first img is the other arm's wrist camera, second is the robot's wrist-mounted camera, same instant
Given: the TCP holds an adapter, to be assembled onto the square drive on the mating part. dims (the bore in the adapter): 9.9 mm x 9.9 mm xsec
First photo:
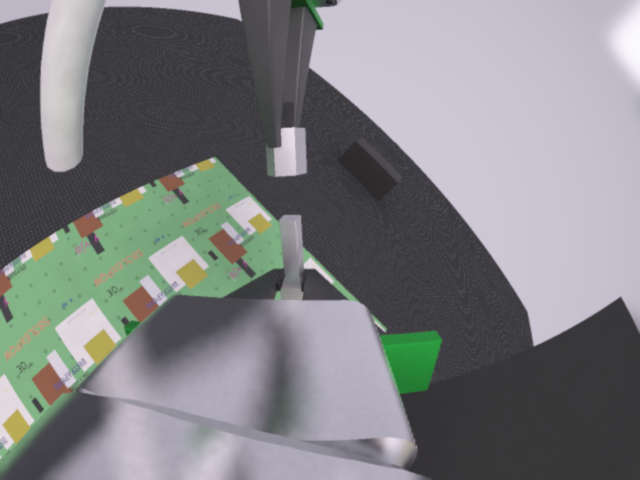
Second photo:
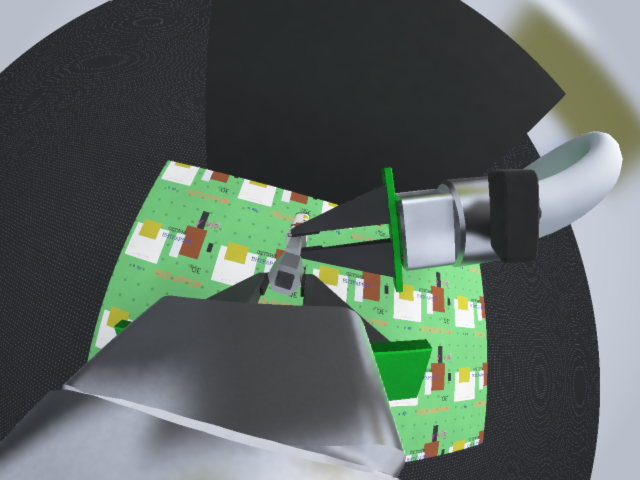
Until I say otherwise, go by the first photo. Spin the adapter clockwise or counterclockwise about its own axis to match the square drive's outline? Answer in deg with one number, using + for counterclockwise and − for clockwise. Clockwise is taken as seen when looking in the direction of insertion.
16
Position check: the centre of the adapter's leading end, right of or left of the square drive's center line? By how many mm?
0 mm
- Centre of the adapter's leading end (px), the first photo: (287, 174)
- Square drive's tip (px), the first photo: (290, 217)
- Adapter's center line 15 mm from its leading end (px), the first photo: (285, 144)
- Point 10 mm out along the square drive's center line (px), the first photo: (288, 199)
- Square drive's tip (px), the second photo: (292, 254)
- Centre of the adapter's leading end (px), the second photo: (289, 265)
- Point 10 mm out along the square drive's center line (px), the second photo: (291, 259)
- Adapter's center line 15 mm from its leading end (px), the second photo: (286, 274)
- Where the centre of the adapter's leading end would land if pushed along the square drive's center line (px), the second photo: (292, 254)
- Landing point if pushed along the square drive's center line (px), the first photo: (290, 217)
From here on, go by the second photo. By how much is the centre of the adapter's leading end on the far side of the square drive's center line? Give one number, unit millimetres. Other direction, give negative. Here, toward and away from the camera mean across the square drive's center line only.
0
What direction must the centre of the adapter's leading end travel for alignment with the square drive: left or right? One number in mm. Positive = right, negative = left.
0
